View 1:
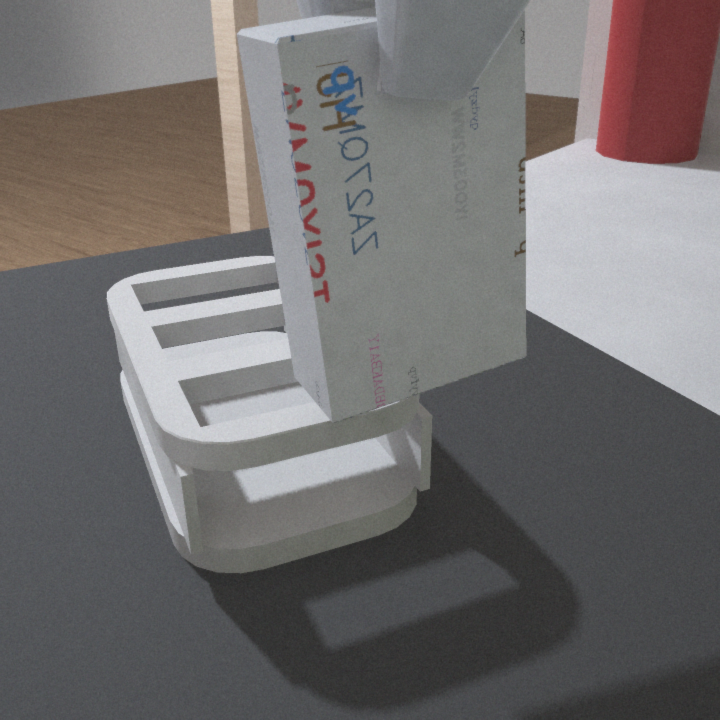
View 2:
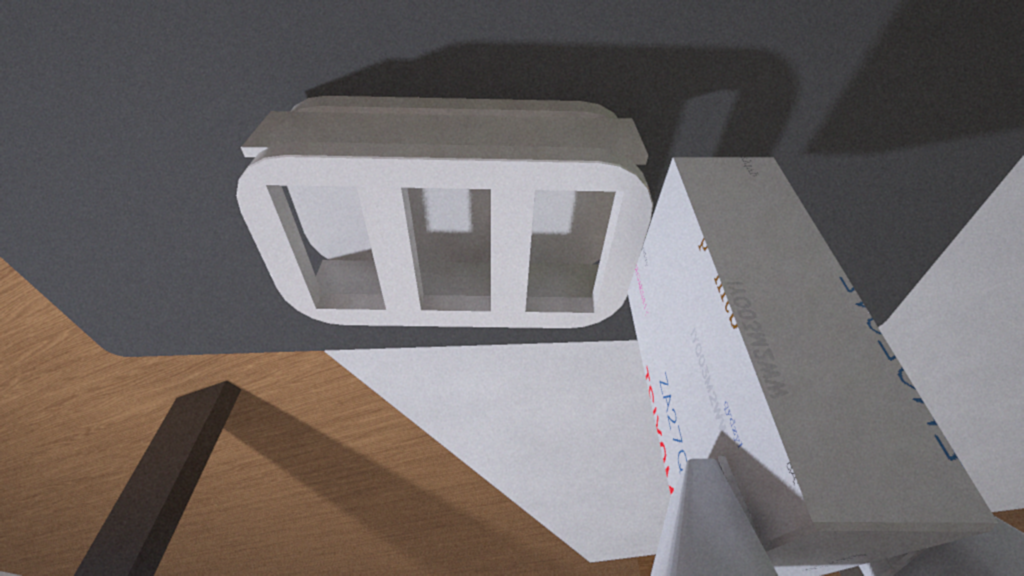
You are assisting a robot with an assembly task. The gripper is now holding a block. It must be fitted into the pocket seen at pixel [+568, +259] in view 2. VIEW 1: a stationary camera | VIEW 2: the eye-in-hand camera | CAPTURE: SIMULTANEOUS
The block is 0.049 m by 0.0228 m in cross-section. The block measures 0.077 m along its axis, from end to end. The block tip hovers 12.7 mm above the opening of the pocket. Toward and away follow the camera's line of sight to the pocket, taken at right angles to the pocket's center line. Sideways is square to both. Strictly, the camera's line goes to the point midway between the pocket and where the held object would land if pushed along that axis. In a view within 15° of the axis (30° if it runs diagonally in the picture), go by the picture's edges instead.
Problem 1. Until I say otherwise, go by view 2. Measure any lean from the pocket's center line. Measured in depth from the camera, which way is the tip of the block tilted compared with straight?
Toward the camera

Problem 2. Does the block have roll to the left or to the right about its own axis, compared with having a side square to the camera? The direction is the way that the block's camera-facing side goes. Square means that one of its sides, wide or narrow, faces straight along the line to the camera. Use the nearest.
right

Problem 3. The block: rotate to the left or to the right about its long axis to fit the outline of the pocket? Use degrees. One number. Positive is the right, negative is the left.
1

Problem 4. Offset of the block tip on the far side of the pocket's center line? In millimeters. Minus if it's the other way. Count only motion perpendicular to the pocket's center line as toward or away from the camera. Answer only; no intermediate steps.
-8.3

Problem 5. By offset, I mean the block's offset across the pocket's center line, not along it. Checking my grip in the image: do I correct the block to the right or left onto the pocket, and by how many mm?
Left, 34.7 mm

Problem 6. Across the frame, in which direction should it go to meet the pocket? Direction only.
left

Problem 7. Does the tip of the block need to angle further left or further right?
Further left

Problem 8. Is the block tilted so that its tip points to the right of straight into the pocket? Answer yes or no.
yes
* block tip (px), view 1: (409, 369)
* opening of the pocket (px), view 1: (286, 382)
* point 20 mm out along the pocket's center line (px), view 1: (282, 311)
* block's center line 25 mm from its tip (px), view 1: (401, 271)
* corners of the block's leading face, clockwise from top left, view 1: (299, 380), (472, 325), (521, 358), (335, 422)
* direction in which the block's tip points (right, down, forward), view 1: [0.10, 0.87, 0.49]
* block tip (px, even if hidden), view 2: (688, 232)
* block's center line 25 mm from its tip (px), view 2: (714, 307)
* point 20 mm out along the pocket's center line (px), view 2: (575, 304)
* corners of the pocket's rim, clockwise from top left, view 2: (534, 189), (624, 191), (594, 313), (525, 312)
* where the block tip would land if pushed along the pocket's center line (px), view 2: (676, 205)
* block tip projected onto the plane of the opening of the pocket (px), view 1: (408, 416)

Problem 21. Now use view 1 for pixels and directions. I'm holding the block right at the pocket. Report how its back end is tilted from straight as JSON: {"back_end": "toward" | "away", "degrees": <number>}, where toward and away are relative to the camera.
{"back_end": "toward", "degrees": 2}

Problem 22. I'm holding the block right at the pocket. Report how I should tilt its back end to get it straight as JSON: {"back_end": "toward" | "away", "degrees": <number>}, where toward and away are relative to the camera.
{"back_end": "away", "degrees": 2}
